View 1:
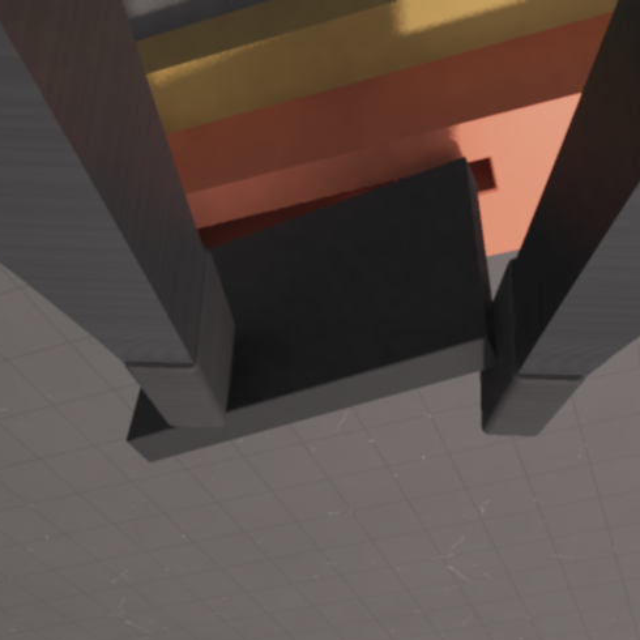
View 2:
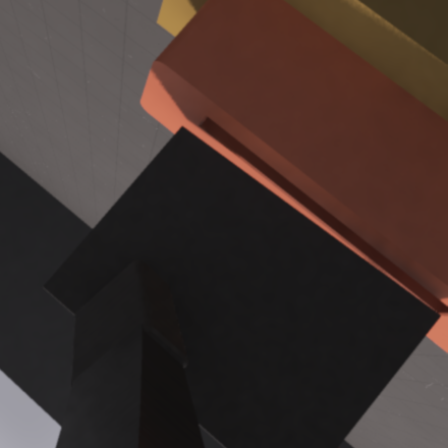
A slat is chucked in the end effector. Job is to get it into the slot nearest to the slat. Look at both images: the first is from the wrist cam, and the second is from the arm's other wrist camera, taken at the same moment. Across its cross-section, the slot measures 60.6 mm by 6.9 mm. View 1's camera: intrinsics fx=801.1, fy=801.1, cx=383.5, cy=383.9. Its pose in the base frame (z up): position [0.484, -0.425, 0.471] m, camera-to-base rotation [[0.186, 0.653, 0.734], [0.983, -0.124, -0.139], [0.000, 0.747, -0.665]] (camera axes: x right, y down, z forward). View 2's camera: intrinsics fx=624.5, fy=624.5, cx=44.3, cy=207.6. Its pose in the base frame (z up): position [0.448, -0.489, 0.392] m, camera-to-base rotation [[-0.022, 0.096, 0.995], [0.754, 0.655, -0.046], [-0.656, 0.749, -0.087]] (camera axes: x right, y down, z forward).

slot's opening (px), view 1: (335, 212)
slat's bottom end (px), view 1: (319, 224)
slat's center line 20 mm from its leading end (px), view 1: (312, 295)
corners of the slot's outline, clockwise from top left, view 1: (182, 233), (489, 158), (496, 189), (198, 259)
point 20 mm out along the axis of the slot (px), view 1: (331, 281)
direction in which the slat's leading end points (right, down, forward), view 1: [0.00, -0.75, 0.66]
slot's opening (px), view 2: (321, 214)
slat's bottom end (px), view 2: (299, 217)
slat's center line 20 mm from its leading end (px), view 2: (237, 293)
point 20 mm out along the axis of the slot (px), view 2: (259, 289)
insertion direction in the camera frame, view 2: [0.66, -0.75, 0.09]
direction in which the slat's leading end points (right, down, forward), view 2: [0.66, -0.75, 0.09]
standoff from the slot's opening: 3 mm
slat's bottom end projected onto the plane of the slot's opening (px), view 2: (310, 205)
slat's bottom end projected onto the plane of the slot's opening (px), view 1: (320, 213)

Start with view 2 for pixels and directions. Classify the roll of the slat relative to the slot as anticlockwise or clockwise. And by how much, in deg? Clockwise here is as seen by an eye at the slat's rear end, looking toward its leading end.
7.0 degrees anticlockwise

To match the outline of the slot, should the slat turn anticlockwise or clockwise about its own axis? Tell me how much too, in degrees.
7.0 degrees clockwise

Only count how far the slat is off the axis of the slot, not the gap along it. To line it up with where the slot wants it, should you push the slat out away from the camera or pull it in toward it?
Push out

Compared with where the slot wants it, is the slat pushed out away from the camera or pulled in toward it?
Pulled in

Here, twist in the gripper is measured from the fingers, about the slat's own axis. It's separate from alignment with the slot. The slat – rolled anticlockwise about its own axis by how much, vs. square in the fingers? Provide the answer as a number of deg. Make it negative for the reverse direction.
+25.7

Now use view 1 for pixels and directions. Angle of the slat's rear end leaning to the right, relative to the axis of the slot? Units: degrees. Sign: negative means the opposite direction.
0.0
